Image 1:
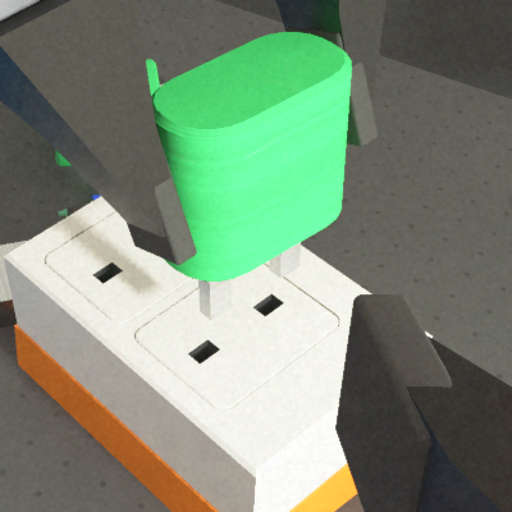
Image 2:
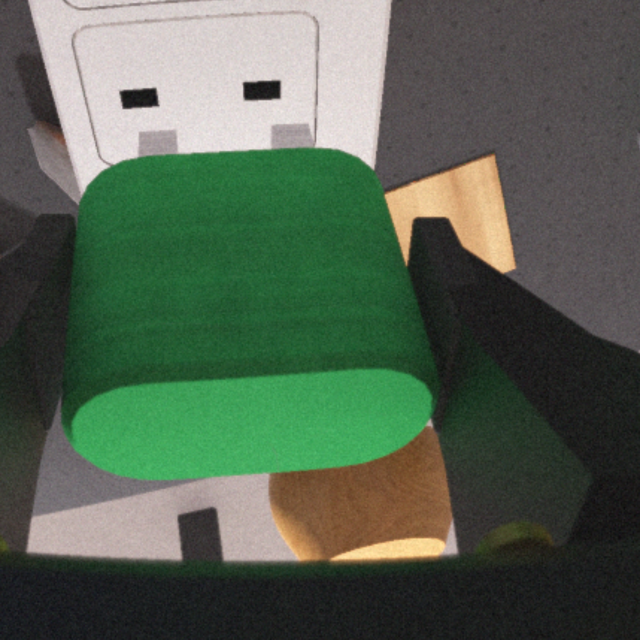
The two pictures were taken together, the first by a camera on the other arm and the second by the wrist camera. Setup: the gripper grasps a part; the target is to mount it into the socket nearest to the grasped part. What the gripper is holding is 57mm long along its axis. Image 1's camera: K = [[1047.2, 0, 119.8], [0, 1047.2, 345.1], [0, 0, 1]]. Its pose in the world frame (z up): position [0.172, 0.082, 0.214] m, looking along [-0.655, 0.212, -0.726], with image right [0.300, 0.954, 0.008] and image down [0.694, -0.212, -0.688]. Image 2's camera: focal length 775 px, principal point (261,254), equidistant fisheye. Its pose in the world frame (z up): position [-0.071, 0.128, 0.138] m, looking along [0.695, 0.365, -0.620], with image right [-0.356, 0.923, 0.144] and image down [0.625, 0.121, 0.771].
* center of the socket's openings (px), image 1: (236,328)
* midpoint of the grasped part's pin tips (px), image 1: (250,290)
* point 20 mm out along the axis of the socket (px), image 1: (238,271)
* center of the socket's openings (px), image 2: (200,94)
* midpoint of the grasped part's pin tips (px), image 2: (224,134)
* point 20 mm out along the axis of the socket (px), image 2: (199,174)
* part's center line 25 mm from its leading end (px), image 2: (234,239)
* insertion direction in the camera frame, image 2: [-0.05, -0.78, 0.62]
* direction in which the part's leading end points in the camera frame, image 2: [-0.10, -0.72, 0.69]
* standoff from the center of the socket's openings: 11 mm
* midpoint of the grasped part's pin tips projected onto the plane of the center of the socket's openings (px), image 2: (223,94)
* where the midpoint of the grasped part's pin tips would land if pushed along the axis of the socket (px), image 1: (249,320)
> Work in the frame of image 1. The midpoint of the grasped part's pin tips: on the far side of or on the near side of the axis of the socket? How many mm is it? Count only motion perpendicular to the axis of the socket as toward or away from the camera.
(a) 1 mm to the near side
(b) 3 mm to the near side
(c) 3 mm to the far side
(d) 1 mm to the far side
c
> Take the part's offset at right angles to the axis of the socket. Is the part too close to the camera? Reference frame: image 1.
No.
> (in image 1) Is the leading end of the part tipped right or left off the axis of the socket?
right
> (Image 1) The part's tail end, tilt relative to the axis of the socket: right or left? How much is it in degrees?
2° left
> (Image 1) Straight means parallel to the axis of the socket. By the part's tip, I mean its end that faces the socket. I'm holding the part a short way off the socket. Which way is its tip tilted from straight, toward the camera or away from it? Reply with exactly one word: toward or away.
toward
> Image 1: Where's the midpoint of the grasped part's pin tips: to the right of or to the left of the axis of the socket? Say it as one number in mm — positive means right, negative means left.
+3
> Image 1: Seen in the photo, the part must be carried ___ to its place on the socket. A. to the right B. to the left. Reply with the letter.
B
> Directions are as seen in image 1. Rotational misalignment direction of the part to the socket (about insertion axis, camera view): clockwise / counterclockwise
clockwise
